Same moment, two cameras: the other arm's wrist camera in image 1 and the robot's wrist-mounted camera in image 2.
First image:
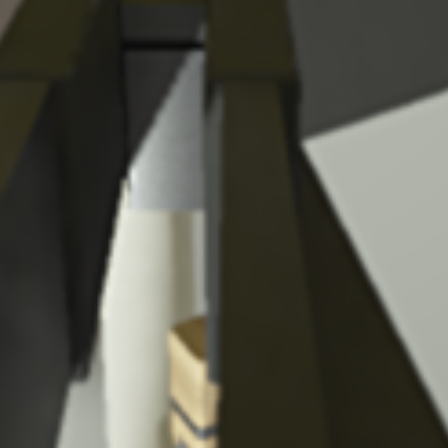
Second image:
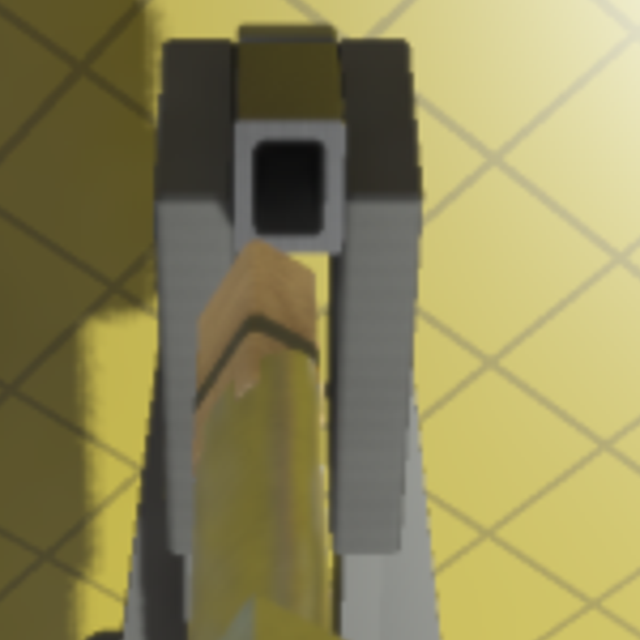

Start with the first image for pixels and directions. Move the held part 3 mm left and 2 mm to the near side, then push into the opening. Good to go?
No. Roll the held part 31° counterclockwise, as seen from its rear end. Then make that move, and push it straight in.
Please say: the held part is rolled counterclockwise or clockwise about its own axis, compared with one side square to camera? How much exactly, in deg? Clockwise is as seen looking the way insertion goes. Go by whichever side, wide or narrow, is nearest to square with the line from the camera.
29° clockwise
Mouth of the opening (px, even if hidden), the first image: (172, 178)
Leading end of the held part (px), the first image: (201, 337)
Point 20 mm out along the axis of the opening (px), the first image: (178, 311)
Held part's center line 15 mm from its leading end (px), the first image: (202, 416)
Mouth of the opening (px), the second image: (289, 189)
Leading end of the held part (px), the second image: (256, 298)
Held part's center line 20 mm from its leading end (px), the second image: (256, 435)
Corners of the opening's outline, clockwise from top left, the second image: (252, 138), (326, 138), (324, 237), (252, 237)
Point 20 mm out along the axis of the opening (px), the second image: (291, 290)
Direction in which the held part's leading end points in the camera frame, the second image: [0.00, -0.60, 0.80]
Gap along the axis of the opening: 27 mm
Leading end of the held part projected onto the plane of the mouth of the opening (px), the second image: (257, 157)
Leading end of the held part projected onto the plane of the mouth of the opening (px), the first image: (196, 164)
